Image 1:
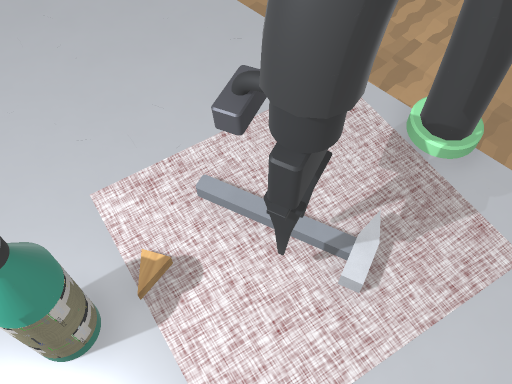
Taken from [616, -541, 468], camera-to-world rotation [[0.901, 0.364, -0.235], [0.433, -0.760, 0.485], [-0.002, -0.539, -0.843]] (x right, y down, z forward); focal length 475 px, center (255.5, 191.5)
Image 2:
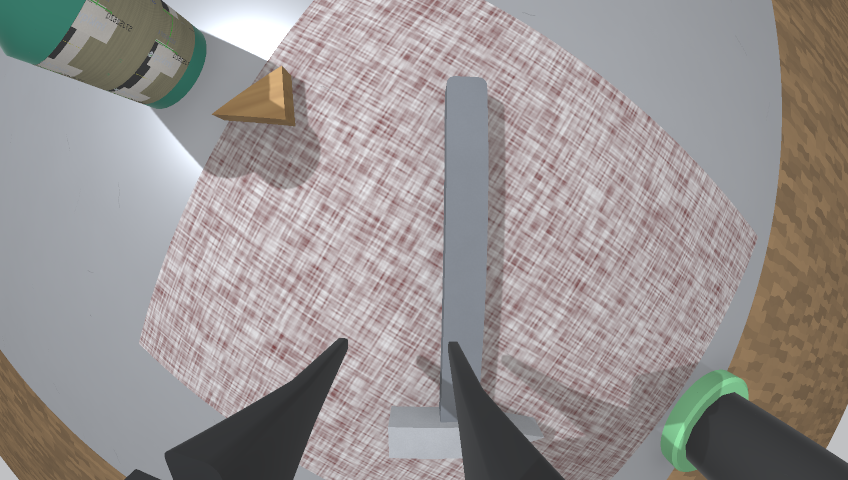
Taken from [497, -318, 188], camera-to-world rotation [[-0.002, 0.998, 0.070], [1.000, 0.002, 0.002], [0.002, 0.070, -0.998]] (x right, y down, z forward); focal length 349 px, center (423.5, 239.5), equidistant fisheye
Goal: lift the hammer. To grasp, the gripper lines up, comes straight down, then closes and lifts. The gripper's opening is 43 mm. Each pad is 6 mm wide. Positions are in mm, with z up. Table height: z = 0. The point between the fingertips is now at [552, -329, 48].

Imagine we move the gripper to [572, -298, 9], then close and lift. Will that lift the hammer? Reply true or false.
true

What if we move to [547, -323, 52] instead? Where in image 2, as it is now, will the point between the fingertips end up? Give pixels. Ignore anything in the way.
[409, 338]

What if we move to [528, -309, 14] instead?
[440, 277]
